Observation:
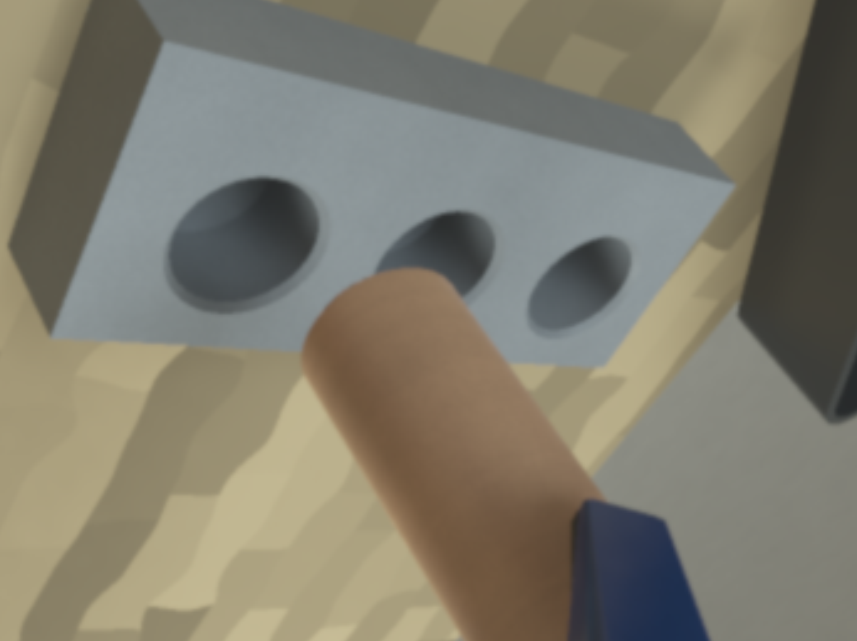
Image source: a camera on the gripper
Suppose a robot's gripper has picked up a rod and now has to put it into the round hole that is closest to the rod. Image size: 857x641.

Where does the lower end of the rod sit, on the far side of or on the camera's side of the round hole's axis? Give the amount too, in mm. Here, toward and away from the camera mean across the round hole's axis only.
camera's side, 6.4 mm
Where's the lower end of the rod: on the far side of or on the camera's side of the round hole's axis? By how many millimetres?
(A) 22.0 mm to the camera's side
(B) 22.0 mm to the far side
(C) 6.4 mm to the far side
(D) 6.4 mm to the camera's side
D
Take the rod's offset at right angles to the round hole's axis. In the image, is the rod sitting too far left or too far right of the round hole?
Right
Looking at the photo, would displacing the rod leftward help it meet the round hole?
Yes
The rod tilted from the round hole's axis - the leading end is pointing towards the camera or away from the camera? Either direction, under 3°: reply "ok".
ok
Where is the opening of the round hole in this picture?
x=249, y=247
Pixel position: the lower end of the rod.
x=374, y=325
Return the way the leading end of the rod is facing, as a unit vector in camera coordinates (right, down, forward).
[-0.51, -0.73, 0.45]
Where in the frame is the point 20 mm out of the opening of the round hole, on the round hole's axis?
x=309, y=344
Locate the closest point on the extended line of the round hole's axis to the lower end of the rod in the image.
x=334, y=386
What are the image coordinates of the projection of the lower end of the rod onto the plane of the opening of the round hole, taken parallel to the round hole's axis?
x=284, y=187
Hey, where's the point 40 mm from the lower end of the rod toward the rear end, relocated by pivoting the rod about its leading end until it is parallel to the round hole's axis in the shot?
x=534, y=568
